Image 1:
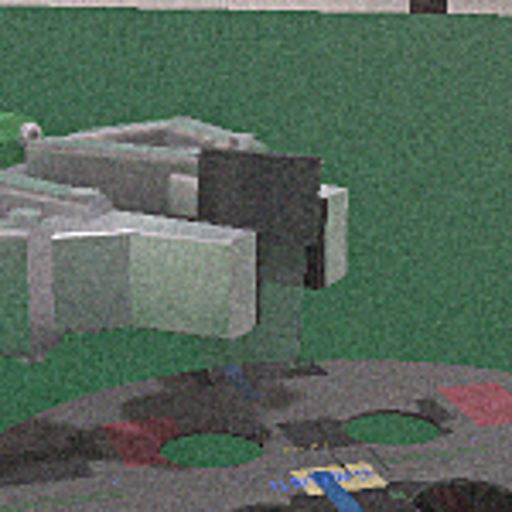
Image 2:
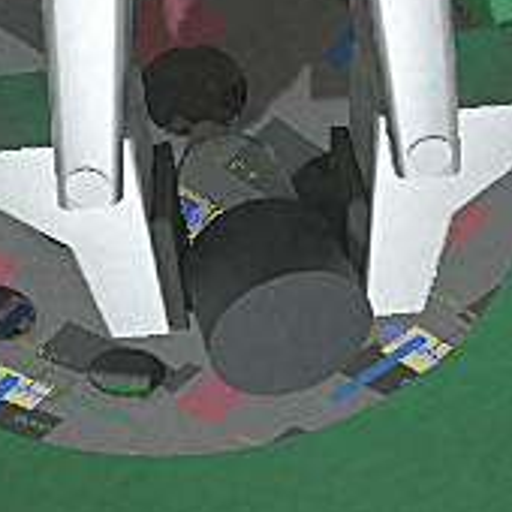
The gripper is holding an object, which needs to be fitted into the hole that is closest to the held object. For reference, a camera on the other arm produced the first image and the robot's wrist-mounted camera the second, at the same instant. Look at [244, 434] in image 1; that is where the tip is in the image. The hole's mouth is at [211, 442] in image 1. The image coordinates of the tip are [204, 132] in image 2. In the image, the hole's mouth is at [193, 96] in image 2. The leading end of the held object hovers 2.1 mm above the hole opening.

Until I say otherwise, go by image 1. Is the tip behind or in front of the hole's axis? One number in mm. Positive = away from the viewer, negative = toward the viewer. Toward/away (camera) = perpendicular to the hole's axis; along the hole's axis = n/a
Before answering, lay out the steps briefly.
Image 1: tip at [244, 434], hole at [211, 442]
Image 2: tip at [204, 132], hole at [193, 96]
Let g be the gap along the axis, d the offset away from image 1's camera, and s the offset to the right in image 1
s ≈ 5.2 mm
In image 1 it looks 1.3 mm out along the axis: 0.92 g + 0.38 d = 1.3
In image 2 it looks 1.6 mm across the axis (right is positive): 0.83 d + 0.56 s = 1.6
Solving: g = 2.1 mm, d = -1.6 mm
Answer: -1.6
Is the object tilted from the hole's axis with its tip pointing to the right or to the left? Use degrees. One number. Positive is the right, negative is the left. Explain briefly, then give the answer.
Tip at [244, 434]
30 mm back along its center line: [255, 251]
If it were straight, that would be at [246, 257]
The difference has a component of 9.3 px to the right
At about 6.39 px/mm, that's 9.3 / 6.39 = 1.5 mm
Its tail end leans asin(1.5 / 30) = 3° that way, so its tip points to the left
Answer: -3
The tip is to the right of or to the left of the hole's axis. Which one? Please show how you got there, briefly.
Tip at [244, 434], hole at [211, 442]
Gap along the axis ≈ 2.1 mm
Pushed straight in, it lands at [244, 446]
Its miss has a component of 32.5 px to the right
Scale that way ≈ 6.23 px/mm
Offset = 32.5 / 6.23 = 5.2 mm
Answer: Right
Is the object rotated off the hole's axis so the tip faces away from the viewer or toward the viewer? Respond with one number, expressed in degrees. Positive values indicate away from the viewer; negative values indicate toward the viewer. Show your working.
If it were straight, the object would be seen about 68° from end-on
It's seen about 79° from end-on
Its tail end leans 79 - 68 = 11° away from the viewer, so its tip points toward the viewer
Answer: -11
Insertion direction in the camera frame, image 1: [-0.07, 0.94, 0.32]
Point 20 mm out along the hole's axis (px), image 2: [195, 177]
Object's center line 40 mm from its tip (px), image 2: [277, 303]
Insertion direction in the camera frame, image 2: [-0.04, -0.68, 0.73]
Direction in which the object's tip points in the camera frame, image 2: [-0.24, -0.61, 0.76]
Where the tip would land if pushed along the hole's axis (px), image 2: [204, 124]
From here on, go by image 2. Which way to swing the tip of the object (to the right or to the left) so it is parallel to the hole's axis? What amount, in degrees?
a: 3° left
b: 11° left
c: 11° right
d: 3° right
c
